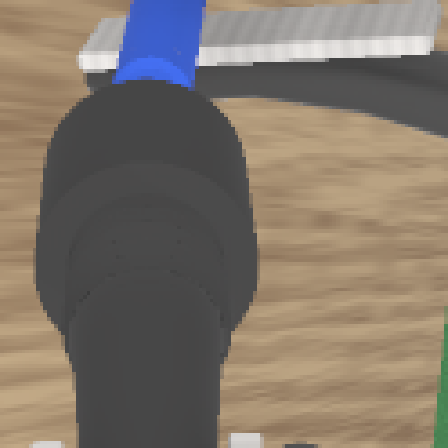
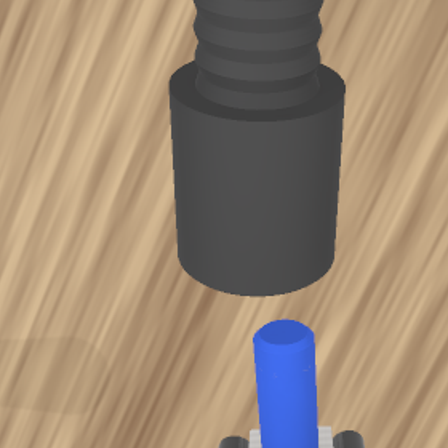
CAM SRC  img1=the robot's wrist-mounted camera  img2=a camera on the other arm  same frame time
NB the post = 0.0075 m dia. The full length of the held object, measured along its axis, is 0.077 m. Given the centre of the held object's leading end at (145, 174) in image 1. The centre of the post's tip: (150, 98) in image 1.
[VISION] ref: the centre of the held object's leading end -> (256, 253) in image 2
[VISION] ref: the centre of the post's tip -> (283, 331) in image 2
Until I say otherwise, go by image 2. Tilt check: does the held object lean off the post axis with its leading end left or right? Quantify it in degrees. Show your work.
Leading end at (256, 253)
20 mm back along its center line: (257, 86)
If it were straight, that would be at (244, 80)
The difference has a component of 13.3 px right
At about 9.76 px/mm, that's 13.3 / 9.76 = 1.4 mm
Its back end leans asin(1.4 / 20) = 4° that way, so its leading end points left
Answer: left, 4°
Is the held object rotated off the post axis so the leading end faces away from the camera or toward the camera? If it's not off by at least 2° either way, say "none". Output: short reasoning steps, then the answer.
Leading end at (256, 253)
20 mm back along its center line: (257, 86)
If it were straight, that would be at (244, 80)
The difference has a component of 5.8 px toward the camera
At about 2.95 px/mm, that's 5.8 / 2.95 = 2.0 mm
Its back end leans asin(2.0 / 20) = 6° that way, so its leading end points away from the camera
Answer: away
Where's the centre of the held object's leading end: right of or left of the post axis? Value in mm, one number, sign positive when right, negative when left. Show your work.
Leading end at (256, 253), post at (283, 331)
Gap along the axis ≈ 10.7 mm
Pushed straight on, it lands at (262, 332)
Its miss has a component of 21.0 px left
Scale that way ≈ 8.29 px/mm
Offset = 21.0 / 8.29 = 2.5 mm
Answer: -2.5
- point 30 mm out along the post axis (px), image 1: (121, 252)
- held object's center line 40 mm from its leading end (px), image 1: (147, 380)
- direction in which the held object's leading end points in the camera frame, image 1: [-0.01, -0.36, 0.93]
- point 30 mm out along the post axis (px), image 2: (268, 86)
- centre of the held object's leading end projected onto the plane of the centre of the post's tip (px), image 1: (154, 123)
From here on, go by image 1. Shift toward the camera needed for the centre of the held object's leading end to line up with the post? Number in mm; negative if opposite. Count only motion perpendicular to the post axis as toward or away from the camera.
2.4
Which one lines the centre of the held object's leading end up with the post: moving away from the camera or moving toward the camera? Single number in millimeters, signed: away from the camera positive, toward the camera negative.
-2.4
